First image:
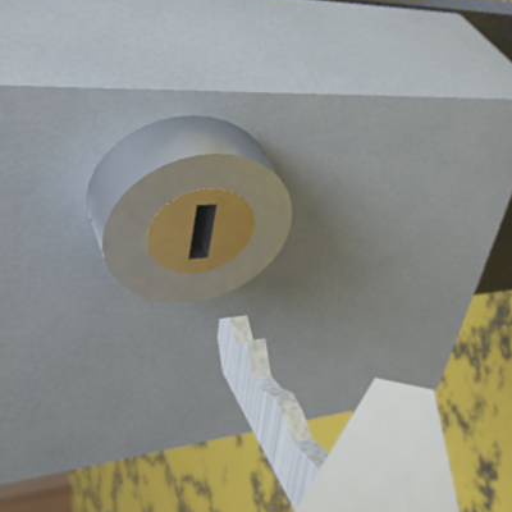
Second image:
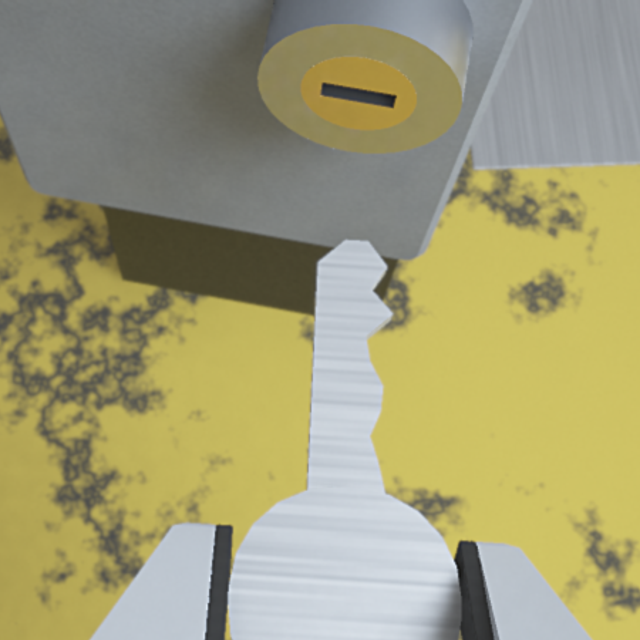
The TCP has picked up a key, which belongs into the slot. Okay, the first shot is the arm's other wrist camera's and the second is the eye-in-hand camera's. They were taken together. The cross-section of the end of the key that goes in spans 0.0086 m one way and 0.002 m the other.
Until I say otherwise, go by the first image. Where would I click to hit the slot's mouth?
[202, 231]
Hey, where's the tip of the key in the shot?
[227, 326]
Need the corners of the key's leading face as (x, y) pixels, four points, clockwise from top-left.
[219, 318], [236, 316], [234, 334], [217, 337]
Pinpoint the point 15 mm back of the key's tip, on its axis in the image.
[271, 406]
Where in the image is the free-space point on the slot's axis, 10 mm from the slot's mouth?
[224, 277]
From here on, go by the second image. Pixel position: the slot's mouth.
[358, 95]
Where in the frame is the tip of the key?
[356, 244]
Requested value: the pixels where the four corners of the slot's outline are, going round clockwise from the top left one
[322, 81], [397, 94], [393, 108], [320, 95]
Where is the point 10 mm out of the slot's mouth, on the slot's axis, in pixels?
[344, 164]
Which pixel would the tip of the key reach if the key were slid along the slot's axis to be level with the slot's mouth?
[385, 80]
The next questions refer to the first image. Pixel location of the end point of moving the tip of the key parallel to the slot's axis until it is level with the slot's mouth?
[176, 216]
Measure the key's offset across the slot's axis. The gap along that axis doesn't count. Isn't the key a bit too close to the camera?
Yes
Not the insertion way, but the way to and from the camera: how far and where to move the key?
4 mm farther from the camera
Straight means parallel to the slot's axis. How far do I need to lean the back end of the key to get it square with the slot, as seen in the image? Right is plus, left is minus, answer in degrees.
-3°
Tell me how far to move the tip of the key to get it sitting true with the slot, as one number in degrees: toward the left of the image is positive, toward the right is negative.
-3°
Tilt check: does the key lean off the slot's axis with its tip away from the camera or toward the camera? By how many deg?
7 deg away
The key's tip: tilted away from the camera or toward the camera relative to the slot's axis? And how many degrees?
7 deg away
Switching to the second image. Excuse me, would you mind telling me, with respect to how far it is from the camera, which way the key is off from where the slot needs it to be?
Too near the camera
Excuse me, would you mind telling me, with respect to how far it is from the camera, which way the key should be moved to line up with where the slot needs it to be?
Farther from the camera
